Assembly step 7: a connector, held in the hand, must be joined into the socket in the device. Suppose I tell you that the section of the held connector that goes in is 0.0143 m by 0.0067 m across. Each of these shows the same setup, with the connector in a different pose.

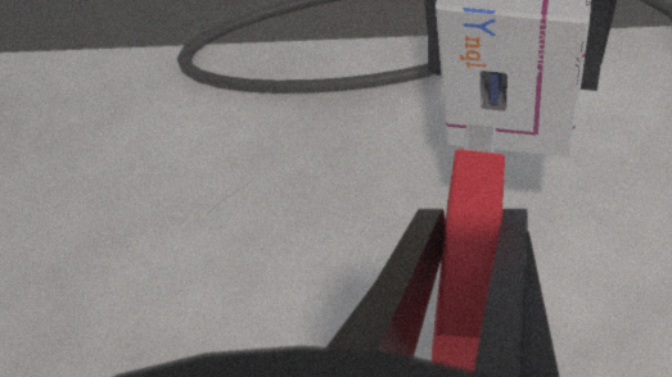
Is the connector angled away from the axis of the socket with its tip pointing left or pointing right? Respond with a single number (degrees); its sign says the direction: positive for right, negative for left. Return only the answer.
-4.9
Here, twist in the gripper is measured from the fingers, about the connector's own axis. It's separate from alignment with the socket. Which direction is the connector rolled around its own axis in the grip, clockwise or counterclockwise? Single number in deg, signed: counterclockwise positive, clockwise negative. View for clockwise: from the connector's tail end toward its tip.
-11.3

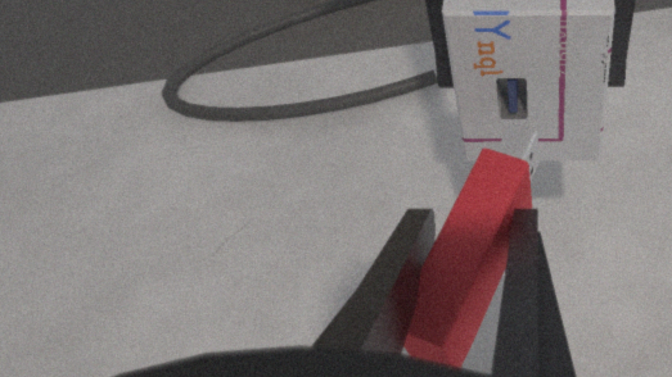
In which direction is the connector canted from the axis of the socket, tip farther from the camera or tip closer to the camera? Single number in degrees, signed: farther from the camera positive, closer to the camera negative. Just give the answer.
-7.3
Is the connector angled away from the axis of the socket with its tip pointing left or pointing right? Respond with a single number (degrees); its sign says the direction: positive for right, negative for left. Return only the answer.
+20.7
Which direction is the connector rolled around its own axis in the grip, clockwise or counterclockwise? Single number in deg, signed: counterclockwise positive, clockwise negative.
+1.1

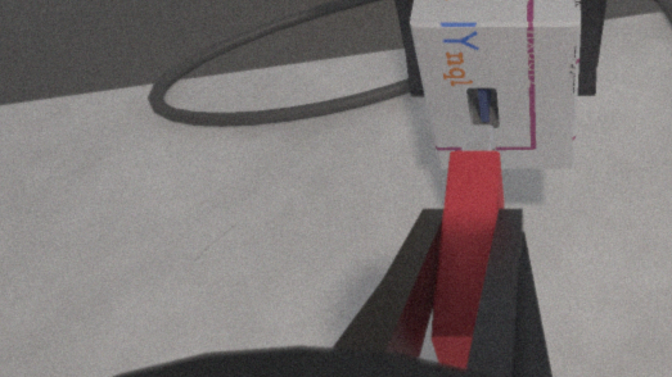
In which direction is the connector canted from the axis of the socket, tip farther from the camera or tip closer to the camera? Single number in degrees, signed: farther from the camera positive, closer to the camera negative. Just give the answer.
0.0
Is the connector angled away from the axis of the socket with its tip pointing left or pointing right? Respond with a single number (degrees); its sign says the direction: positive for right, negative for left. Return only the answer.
0.0
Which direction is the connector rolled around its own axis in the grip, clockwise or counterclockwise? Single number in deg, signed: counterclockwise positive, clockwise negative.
0.0

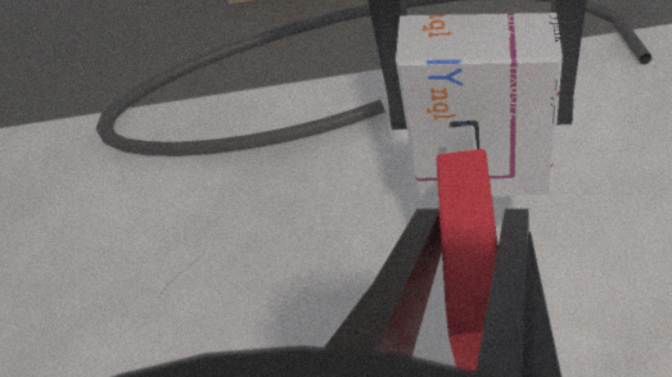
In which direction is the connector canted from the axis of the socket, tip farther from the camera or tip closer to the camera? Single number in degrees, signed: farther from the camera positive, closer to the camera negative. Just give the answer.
+1.1
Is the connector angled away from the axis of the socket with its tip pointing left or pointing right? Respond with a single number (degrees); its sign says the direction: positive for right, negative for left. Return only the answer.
-4.3
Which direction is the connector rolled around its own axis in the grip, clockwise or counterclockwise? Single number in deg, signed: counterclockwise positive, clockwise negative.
+0.1

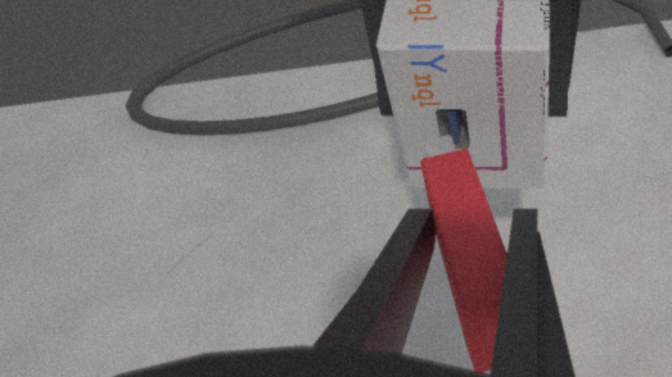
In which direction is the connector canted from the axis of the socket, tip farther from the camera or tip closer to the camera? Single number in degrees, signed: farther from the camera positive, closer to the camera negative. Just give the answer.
+14.8
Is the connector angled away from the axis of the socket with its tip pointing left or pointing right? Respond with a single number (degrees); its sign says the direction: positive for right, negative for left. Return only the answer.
-15.7
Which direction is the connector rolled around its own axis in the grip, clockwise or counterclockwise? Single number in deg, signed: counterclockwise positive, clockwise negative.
+1.9
